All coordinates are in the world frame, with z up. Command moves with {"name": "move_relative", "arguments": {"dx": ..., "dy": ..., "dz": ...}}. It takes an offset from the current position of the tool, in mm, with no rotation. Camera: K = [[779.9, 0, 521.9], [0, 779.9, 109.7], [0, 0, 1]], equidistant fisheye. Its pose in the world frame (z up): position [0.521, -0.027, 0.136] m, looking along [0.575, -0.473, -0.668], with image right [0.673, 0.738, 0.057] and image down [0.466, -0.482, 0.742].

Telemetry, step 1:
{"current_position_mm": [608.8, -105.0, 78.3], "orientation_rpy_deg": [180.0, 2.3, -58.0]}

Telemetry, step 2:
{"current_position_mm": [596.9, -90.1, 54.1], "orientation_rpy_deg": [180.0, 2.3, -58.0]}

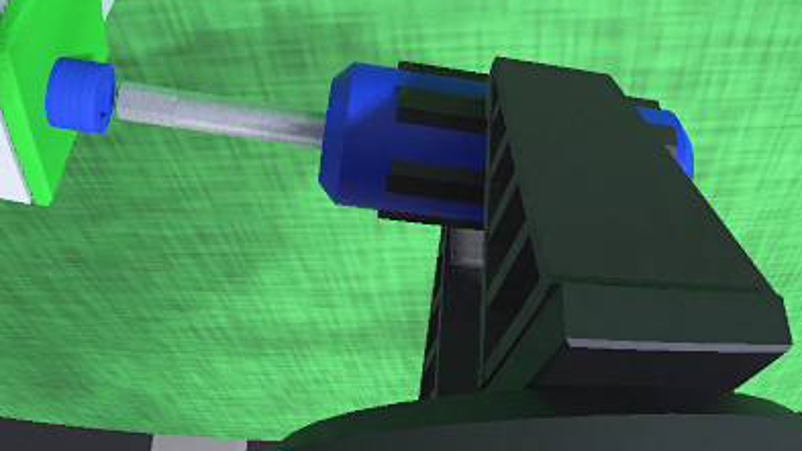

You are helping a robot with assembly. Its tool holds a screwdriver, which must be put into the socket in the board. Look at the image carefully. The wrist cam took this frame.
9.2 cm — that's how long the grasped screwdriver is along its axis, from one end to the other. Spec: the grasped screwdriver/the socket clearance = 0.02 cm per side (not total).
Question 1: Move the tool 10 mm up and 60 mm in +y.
{"name": "move_relative", "arguments": {"dx": 0.0, "dy": 60.0, "dz": 10.0}}
